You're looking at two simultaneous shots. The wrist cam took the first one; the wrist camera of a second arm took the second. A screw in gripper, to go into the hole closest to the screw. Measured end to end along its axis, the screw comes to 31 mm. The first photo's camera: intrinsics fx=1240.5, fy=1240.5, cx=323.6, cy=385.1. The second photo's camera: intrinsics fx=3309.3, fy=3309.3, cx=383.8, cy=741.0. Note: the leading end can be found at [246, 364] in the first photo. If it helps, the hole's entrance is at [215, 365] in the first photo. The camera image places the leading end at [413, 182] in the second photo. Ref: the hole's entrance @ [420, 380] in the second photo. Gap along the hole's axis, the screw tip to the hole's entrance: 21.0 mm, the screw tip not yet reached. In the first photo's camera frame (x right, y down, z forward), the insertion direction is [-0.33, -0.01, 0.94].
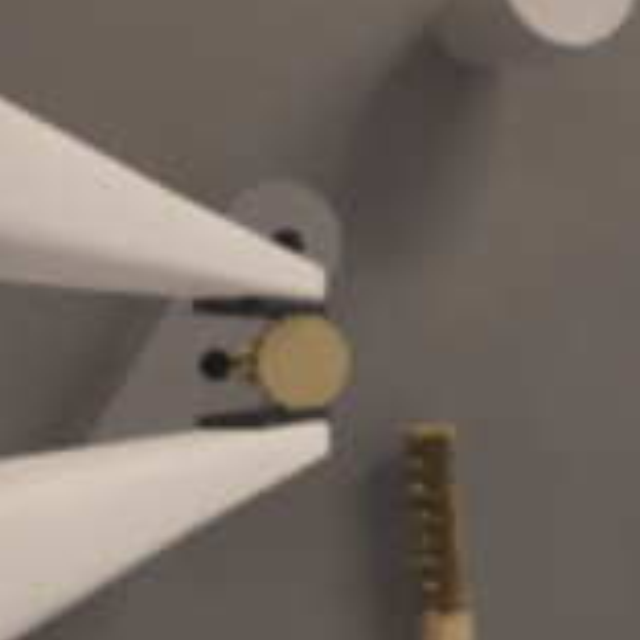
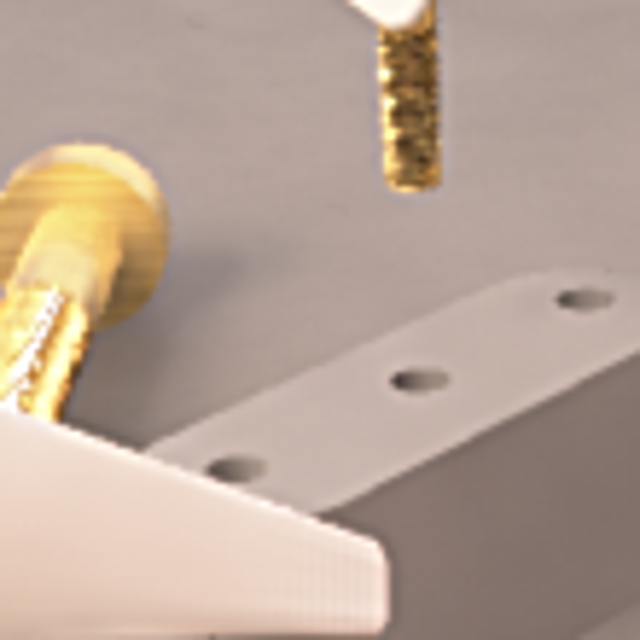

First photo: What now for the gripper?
It's lined up and straight, so slide it straight in.
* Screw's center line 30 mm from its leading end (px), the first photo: [301, 362]
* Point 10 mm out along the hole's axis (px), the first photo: [229, 365]
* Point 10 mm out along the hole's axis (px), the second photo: [417, 287]
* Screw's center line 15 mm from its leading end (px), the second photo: [407, 33]
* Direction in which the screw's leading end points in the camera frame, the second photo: [0.04, 0.87, 0.49]
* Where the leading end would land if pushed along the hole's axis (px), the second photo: [421, 380]
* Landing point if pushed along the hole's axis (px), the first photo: [215, 365]
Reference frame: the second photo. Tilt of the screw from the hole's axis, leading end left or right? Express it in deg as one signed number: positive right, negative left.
0
